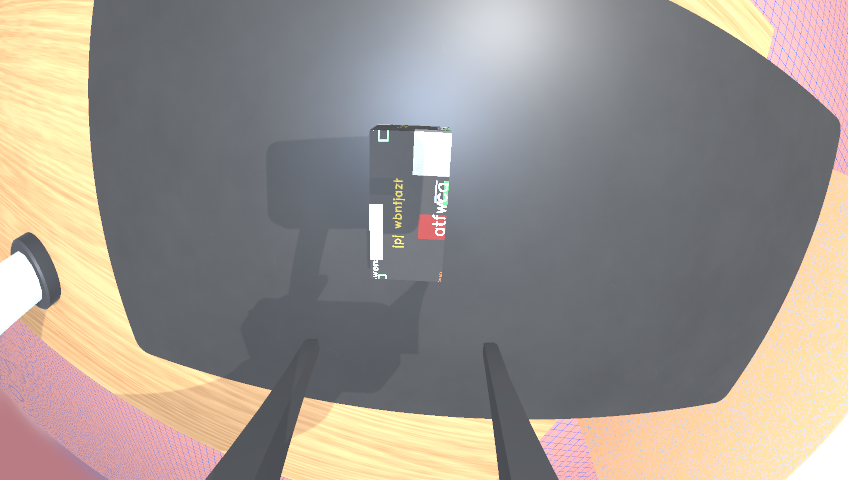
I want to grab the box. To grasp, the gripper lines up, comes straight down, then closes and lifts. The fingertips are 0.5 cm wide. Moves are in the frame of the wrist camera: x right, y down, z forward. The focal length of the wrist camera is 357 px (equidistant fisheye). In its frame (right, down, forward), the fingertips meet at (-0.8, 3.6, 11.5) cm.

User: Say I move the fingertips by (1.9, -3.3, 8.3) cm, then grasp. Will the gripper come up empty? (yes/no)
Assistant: yes

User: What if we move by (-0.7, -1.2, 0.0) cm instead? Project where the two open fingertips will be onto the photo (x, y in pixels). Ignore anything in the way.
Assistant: (299, 309) and (464, 313)

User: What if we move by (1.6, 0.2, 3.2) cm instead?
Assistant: (376, 328) and (507, 328)

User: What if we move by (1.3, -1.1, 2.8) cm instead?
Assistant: (366, 299) and (502, 300)

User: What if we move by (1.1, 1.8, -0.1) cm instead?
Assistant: (352, 394) and (513, 395)

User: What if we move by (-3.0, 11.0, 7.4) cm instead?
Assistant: (320, 467) and (407, 474)

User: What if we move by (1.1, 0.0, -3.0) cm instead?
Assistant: (326, 376) and (540, 377)

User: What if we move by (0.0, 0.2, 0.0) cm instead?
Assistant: (319, 348) and (483, 352)

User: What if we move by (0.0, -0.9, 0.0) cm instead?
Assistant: (317, 317) and (484, 320)
